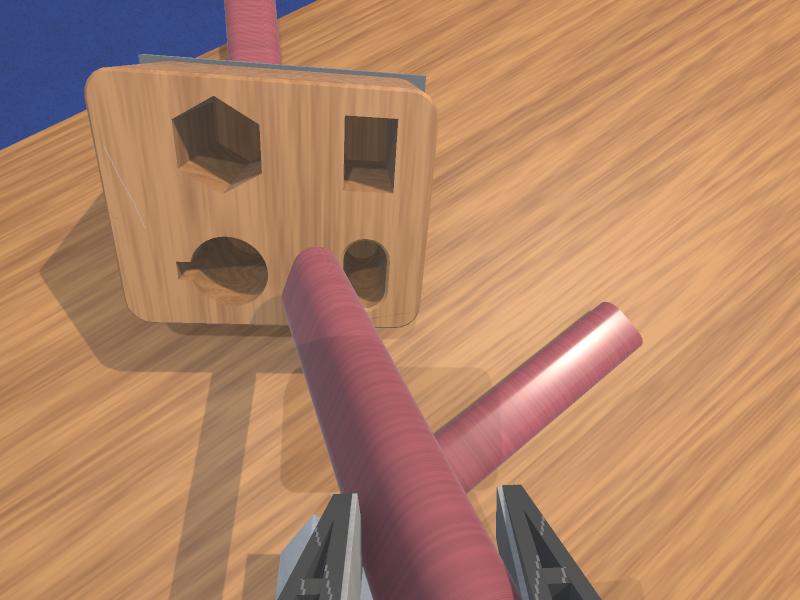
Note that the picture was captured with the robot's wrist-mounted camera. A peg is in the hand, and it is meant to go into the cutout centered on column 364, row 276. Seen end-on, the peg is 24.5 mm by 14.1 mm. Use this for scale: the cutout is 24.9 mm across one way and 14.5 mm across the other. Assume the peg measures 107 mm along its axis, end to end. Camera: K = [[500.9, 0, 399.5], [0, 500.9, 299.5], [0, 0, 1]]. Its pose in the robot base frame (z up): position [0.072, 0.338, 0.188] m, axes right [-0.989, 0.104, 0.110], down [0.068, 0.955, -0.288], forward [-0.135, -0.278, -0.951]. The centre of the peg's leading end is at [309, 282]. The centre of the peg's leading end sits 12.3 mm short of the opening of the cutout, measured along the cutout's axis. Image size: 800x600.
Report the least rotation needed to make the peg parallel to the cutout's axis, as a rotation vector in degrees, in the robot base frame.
[6, 11, -11]
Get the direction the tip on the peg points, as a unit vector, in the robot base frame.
[0.20, -0.74, -0.64]
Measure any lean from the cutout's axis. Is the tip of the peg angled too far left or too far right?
Too far left
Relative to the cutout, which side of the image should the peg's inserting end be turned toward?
Right
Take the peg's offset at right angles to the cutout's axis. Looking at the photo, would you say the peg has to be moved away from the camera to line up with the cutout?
Yes
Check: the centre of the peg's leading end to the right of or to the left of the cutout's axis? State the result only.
Left
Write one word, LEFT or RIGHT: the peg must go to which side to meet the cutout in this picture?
RIGHT
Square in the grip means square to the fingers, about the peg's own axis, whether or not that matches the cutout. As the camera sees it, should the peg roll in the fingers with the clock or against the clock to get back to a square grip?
against the clock
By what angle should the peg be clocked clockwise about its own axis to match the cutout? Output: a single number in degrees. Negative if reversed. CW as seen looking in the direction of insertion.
-19
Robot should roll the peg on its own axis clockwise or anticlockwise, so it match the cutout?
anticlockwise
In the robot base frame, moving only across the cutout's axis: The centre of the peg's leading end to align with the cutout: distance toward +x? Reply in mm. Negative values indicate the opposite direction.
-16.8
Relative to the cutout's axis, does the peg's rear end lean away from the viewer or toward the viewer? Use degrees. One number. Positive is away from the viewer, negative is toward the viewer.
4
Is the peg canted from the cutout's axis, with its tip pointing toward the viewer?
Yes
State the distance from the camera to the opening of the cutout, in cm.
16.8 cm
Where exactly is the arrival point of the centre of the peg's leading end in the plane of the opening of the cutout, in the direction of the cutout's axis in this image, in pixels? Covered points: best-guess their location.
[312, 266]
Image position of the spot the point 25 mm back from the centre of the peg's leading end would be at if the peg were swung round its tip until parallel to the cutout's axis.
[302, 322]
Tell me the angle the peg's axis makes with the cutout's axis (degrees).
16
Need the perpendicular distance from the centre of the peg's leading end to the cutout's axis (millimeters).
17.4
